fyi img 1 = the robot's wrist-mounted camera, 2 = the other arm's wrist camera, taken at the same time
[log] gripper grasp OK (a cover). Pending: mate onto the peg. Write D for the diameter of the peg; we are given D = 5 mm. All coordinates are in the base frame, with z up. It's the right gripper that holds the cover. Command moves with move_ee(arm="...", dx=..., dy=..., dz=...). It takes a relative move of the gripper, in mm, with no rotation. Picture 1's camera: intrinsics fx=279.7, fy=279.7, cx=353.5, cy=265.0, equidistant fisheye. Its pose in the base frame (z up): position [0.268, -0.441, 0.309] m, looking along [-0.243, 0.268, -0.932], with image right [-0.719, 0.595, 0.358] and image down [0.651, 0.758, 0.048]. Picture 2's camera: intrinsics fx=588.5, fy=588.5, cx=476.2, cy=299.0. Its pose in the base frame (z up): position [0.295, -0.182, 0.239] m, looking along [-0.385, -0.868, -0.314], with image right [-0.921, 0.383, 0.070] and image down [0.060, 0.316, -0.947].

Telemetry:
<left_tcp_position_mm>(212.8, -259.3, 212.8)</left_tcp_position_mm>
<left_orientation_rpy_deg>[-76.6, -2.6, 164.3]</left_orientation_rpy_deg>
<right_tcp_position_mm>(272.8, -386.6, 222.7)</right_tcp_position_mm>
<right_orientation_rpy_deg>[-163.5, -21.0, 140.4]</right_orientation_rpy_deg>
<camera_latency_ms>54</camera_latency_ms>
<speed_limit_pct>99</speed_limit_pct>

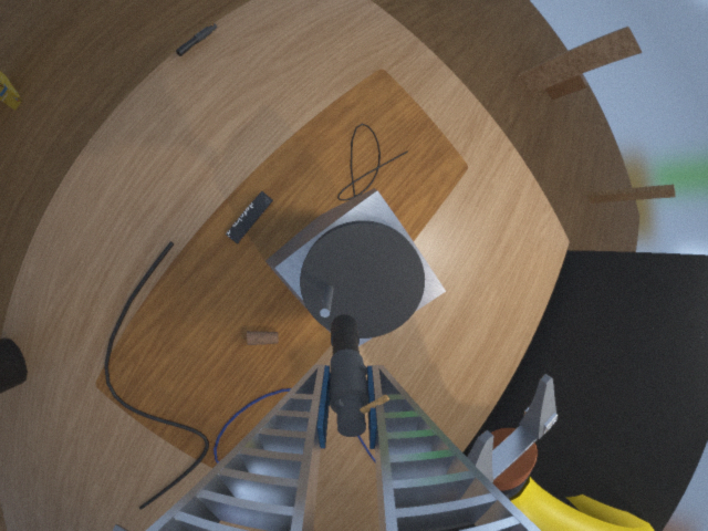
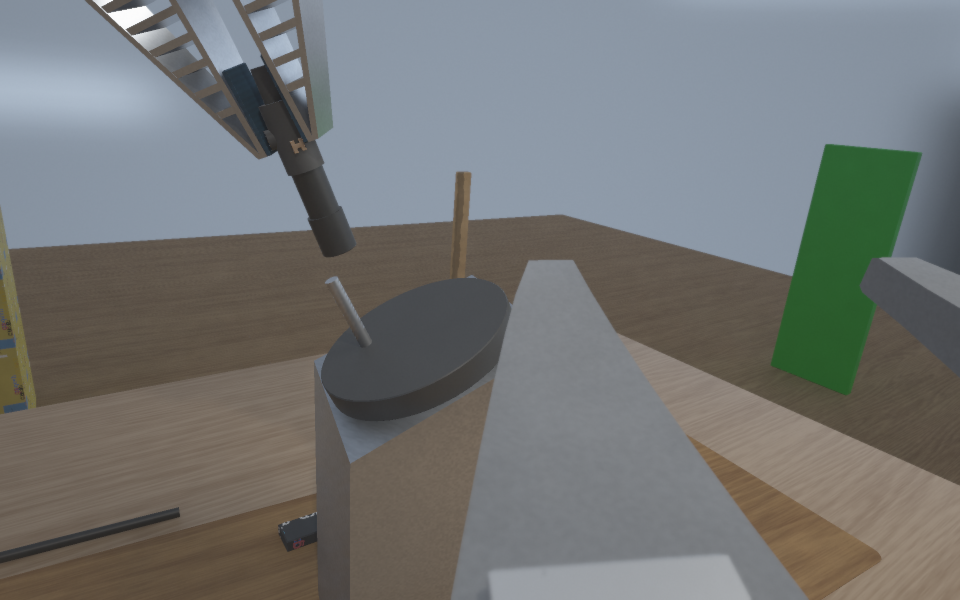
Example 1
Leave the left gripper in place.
move_ee(arm="left", dx=0.0, dy=0.0, dz=0.0)
